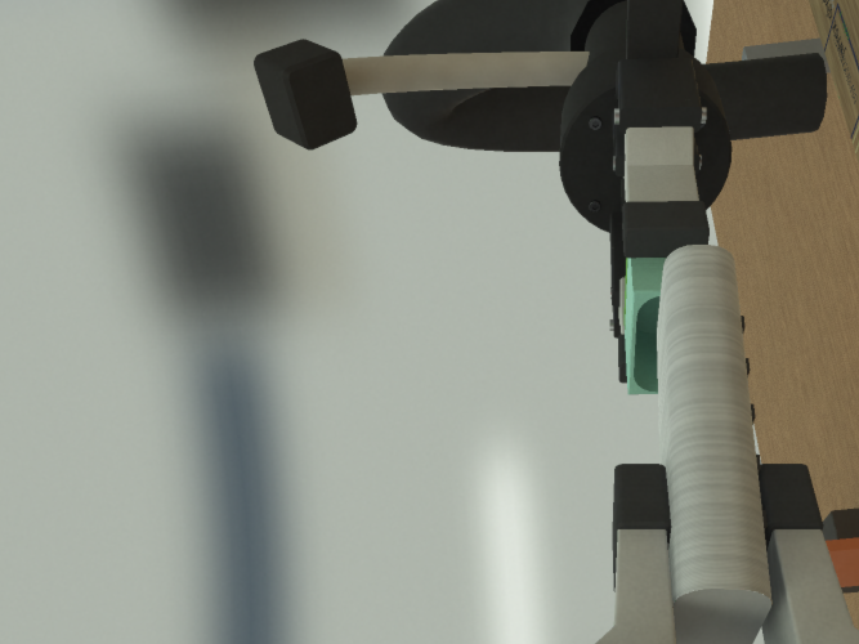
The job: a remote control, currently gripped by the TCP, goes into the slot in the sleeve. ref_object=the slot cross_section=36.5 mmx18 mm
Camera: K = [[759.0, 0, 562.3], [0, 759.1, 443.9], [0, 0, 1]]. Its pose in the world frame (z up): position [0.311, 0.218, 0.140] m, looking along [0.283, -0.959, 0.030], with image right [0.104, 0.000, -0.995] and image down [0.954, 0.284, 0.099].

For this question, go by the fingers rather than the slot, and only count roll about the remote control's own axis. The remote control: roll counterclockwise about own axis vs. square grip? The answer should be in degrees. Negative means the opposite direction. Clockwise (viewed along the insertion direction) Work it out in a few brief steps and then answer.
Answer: Across its tip, its midline runs from [659, 300] to [727, 301]
Square in the fingers, that would run from [659, 300] to [727, 301]
So it's rolled about 0°
=> 0
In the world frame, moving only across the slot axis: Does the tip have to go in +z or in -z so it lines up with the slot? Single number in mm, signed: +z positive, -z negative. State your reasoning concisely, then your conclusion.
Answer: Move right ≈ -8.6 mm, along [-0.07, 0.13, -0.99]
Move away from the camera ≈ 32.1 mm, along [0.86, -0.50, -0.12]
z: -8.6 × -0.99 + 32.1 × -0.12 = 4.7 mm
=> 4.7
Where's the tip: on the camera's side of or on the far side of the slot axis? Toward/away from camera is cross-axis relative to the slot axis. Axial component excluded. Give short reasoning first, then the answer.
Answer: Tip at [693, 301], slot at [666, 346]
Gap along the axis ≈ 22.5 mm
Pushed straight in, it lands at [685, 248]
Its miss has a component of 93.9 px towards the camera
Scale that way ≈ 2.92 px/mm
Offset = 93.9 / 2.92 = 32.2 mm
=> Camera's side
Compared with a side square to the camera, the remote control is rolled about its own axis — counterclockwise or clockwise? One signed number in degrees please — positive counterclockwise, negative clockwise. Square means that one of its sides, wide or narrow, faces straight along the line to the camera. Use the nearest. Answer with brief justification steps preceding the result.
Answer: Across its tip, its midline runs from [659, 300] to [727, 301]
Square to the camera, that would run from [659, 304] to [728, 297]
So it's rolled about 9° clockwise
=> -9
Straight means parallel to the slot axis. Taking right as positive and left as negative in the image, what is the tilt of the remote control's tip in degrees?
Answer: 3°
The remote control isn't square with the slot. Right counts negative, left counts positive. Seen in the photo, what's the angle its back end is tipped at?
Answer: 3°
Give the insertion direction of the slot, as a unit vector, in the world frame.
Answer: [-0.51, -0.86, -0.08]
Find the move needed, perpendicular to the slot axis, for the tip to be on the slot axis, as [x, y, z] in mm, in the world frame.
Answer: [28.1, -17.2, 4.7]
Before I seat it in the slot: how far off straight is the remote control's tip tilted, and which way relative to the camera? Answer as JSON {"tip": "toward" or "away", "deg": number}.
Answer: {"tip": "toward", "deg": 7}
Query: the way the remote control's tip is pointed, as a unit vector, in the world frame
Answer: [-0.62, -0.77, -0.12]
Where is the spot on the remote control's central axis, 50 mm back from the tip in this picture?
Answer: [704, 478]
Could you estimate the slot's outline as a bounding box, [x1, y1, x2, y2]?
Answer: [633, 295, 700, 391]
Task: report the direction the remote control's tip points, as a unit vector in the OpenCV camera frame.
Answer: [0.05, -0.82, 0.56]
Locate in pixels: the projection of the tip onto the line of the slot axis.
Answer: [671, 400]
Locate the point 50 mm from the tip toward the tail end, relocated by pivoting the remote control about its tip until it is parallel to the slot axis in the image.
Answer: [717, 457]
